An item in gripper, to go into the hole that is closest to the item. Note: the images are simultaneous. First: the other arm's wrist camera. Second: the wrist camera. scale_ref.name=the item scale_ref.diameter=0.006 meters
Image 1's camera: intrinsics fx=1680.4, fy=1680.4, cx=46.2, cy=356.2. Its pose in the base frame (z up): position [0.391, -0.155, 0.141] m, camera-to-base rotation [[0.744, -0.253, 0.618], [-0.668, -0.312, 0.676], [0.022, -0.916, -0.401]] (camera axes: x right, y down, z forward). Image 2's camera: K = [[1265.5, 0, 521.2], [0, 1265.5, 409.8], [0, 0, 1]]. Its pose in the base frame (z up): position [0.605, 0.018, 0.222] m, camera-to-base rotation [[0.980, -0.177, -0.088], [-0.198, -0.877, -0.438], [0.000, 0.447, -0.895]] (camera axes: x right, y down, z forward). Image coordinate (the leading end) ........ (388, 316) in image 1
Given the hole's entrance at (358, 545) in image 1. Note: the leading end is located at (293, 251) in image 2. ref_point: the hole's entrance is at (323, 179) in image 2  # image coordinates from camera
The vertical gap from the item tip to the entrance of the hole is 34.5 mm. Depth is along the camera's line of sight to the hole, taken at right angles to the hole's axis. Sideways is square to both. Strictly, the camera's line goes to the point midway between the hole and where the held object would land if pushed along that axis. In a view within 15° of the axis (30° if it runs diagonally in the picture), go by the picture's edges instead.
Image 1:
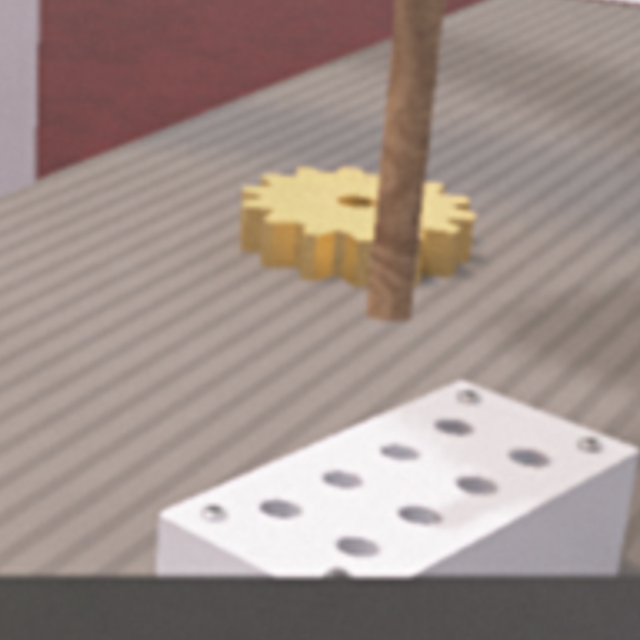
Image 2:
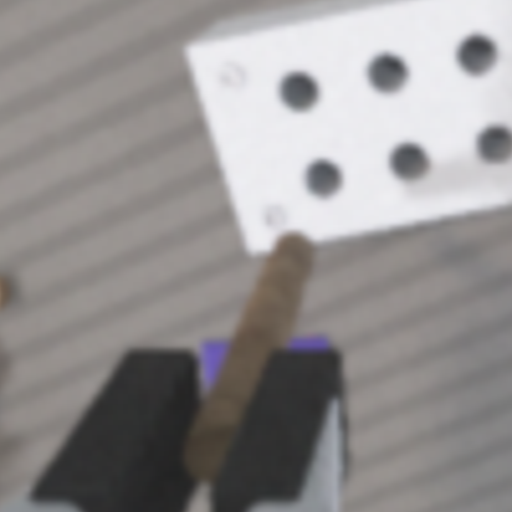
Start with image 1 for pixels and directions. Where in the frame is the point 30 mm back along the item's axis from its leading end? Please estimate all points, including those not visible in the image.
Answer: (411, 88)
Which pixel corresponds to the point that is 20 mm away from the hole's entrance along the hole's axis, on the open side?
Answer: (372, 416)
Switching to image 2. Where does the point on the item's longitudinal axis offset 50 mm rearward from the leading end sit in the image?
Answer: (250, 370)
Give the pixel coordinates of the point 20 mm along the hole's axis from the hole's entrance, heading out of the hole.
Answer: (304, 218)
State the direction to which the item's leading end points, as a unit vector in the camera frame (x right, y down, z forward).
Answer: [-0.08, -0.35, 0.93]
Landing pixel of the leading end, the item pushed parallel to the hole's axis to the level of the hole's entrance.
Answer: (328, 179)
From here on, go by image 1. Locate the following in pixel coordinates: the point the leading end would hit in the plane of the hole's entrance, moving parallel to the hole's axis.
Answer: (362, 543)
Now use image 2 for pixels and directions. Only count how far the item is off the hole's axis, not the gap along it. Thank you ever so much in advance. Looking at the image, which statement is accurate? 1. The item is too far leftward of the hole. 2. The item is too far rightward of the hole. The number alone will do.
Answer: 2
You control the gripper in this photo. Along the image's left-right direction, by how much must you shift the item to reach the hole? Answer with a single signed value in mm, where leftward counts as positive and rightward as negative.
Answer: +0.7 mm
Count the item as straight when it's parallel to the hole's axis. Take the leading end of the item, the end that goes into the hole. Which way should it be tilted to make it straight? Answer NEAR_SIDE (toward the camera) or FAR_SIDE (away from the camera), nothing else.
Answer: NEAR_SIDE
